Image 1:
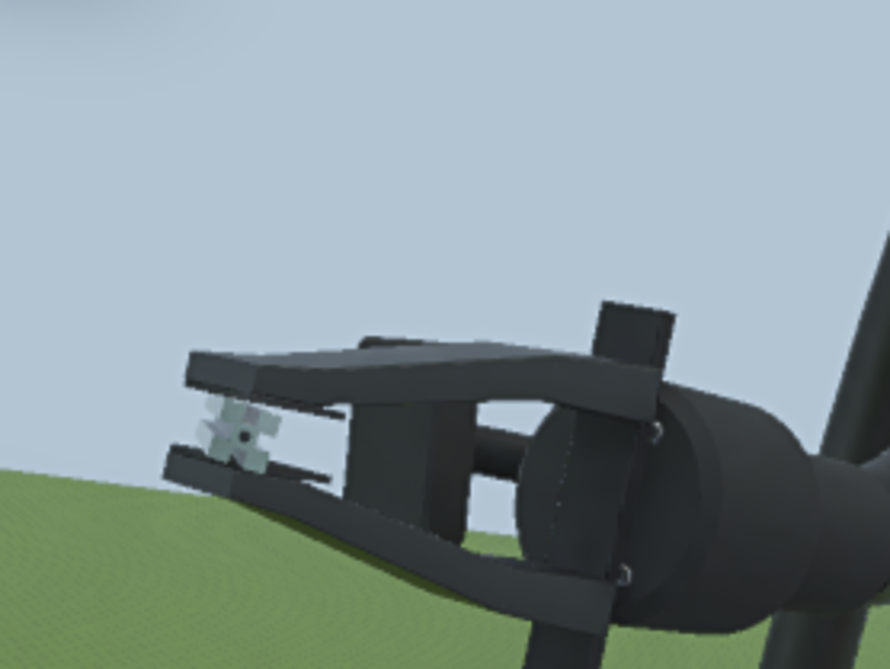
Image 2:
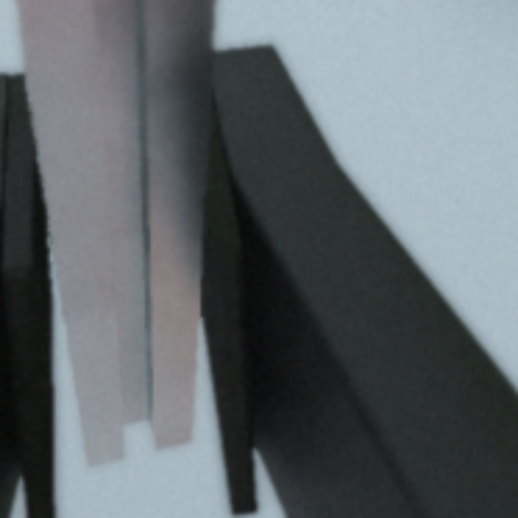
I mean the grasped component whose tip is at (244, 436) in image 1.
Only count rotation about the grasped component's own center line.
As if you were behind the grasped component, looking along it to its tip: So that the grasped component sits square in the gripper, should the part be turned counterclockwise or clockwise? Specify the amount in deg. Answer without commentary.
6 degrees clockwise

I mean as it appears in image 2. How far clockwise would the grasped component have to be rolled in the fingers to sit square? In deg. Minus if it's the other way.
6
